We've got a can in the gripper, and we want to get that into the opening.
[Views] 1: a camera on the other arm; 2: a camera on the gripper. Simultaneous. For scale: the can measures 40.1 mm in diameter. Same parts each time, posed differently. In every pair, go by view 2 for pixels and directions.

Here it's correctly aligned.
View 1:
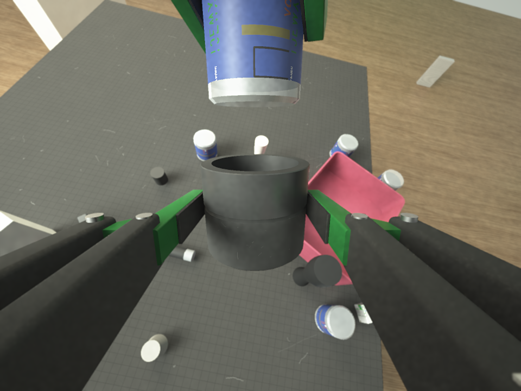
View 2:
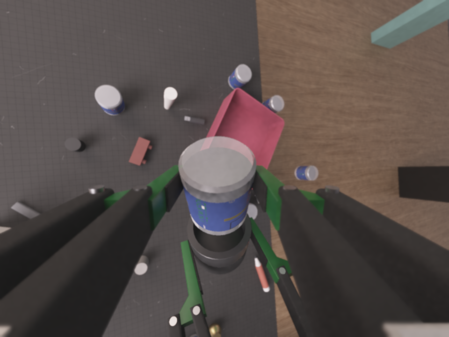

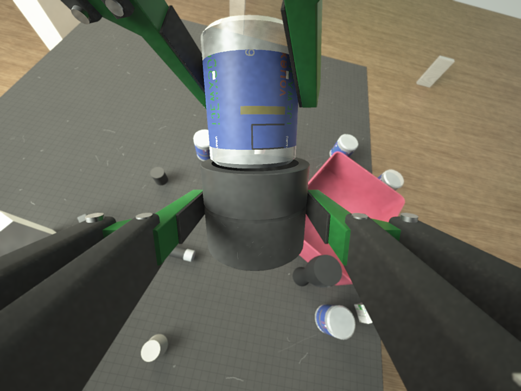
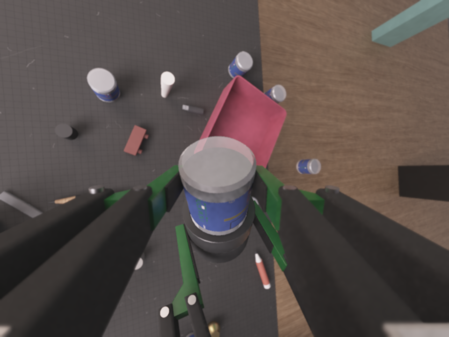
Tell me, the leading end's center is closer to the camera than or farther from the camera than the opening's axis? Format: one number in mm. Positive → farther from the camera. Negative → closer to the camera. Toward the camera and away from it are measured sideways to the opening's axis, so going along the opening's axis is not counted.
-2.7

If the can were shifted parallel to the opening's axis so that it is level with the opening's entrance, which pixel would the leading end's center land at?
[218, 209]
